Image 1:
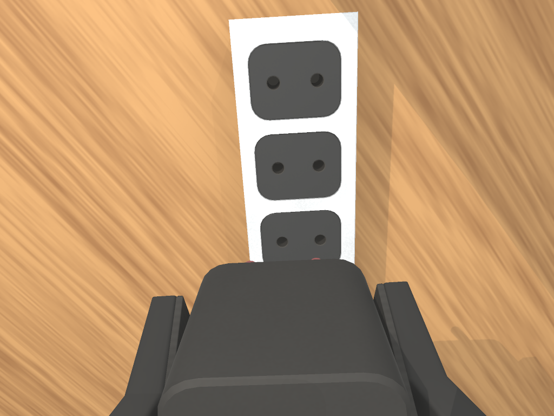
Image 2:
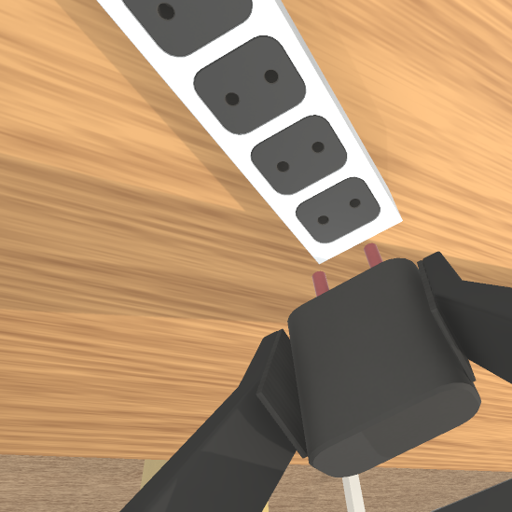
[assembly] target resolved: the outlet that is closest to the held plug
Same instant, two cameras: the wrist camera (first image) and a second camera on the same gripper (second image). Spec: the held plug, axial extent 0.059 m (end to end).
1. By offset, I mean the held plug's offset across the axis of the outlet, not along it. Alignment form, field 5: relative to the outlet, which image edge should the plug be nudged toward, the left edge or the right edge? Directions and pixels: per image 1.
Right edge
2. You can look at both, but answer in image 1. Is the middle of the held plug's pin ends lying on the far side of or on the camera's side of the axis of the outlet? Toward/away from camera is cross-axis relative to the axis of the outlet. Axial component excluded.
Far side
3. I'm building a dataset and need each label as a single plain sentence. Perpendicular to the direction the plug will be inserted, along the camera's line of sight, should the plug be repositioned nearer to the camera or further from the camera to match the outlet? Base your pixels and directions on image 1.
It should be repositioned nearer to the camera.
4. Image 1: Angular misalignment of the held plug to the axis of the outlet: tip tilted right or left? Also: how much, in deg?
Right, 1°
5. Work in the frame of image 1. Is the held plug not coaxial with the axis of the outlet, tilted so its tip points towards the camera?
No
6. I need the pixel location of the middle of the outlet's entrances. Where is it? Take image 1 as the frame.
(298, 167)
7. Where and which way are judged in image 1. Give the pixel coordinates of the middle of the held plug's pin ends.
(283, 265)
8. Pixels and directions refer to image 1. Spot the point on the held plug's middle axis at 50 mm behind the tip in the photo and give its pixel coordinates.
(283, 392)
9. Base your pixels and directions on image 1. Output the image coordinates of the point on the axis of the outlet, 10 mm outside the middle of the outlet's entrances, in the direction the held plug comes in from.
(299, 173)
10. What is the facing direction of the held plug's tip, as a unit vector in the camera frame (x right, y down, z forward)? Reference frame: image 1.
[0.02, -0.34, 0.94]
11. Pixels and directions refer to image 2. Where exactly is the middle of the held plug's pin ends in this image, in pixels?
(344, 261)
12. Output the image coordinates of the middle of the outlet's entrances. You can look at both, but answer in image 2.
(300, 157)
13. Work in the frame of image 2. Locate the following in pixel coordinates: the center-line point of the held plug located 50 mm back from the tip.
(387, 401)
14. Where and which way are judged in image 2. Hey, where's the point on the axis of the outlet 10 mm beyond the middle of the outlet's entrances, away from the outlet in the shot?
(302, 168)
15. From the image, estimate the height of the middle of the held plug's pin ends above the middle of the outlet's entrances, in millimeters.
83.2 mm
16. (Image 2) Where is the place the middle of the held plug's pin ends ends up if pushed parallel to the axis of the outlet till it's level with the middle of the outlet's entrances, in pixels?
(313, 139)
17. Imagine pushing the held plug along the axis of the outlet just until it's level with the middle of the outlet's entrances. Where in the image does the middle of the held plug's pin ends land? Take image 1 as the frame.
(278, 177)
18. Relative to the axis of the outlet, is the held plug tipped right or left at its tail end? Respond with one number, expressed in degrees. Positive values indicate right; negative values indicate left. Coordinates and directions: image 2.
+2
